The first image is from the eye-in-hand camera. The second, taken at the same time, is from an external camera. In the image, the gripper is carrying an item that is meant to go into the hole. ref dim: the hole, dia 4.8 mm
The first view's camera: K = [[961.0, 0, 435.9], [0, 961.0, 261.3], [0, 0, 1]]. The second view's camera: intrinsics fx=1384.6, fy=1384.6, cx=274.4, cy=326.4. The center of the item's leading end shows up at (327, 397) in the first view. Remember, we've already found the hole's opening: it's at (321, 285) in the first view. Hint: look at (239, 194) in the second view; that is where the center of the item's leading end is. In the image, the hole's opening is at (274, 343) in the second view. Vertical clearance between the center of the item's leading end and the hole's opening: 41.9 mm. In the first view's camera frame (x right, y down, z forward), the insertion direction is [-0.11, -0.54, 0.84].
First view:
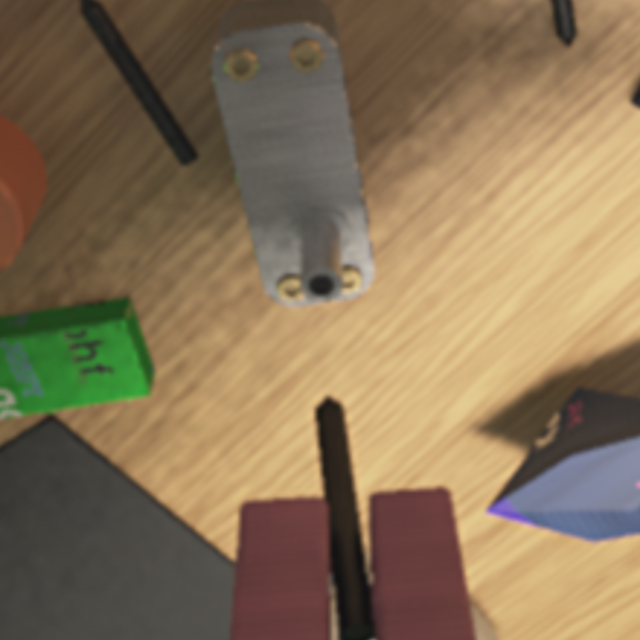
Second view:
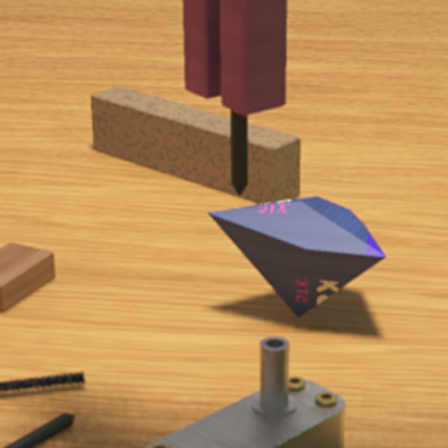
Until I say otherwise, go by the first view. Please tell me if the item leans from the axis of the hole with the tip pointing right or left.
left
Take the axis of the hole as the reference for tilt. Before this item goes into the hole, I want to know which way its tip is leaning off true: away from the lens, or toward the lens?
Toward the lens
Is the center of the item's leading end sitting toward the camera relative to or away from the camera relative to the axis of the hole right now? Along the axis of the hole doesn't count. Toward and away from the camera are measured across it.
toward
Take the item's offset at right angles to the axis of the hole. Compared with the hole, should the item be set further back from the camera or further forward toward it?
Further back
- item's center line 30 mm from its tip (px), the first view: (351, 587)
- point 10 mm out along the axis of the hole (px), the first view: (322, 319)
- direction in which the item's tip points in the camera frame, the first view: [-0.18, -0.57, 0.80]
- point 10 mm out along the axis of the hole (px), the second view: (275, 307)
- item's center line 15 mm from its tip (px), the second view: (239, 131)
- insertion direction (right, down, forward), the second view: [-0.01, 0.89, 0.46]
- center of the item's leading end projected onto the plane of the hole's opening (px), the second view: (240, 354)
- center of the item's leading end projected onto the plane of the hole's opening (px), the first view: (323, 236)
